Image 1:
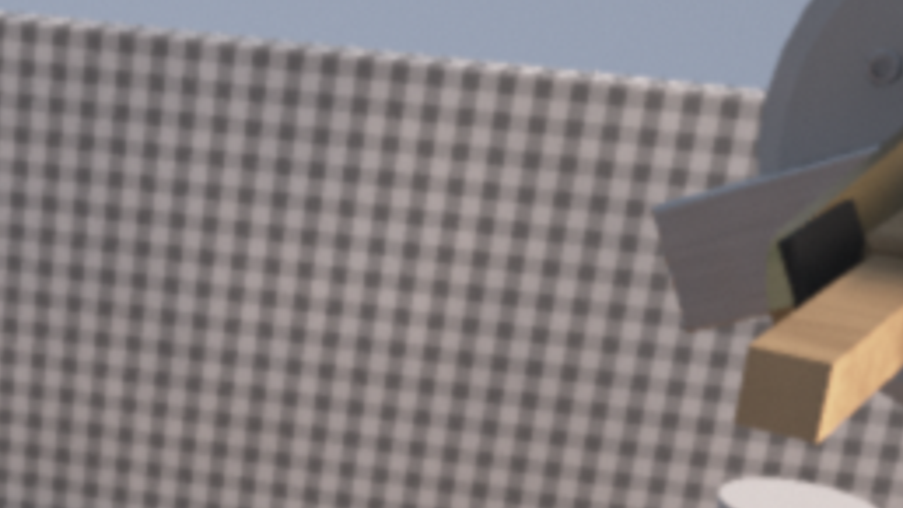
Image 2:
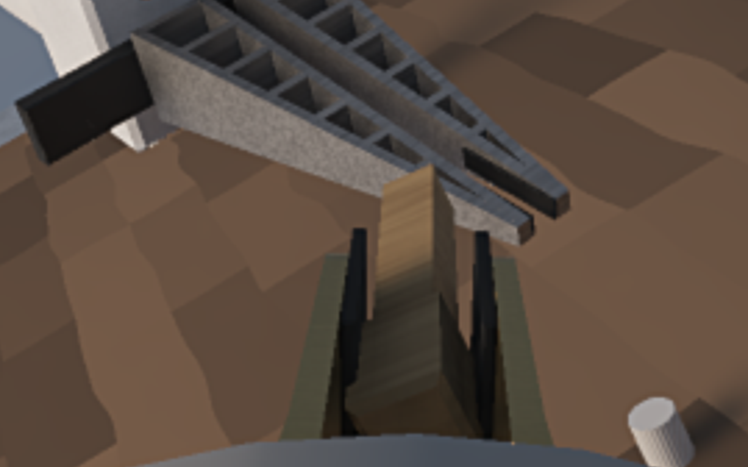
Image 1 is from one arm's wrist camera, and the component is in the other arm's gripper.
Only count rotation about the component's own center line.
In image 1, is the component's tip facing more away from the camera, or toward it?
toward
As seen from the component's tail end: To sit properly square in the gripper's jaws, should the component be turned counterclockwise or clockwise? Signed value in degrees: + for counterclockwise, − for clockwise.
-26
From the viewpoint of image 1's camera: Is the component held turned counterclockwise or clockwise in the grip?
clockwise
